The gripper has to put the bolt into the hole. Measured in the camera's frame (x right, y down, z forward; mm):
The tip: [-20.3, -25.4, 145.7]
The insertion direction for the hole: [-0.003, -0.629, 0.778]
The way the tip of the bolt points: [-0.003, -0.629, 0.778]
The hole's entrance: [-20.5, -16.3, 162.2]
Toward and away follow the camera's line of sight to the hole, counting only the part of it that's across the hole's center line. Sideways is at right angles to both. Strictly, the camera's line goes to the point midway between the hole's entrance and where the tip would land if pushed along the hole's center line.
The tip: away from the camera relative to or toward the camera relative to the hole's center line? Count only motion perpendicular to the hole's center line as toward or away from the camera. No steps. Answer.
Toward
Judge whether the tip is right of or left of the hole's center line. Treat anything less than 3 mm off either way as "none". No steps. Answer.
Left
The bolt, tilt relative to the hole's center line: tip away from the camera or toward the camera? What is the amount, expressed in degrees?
0°
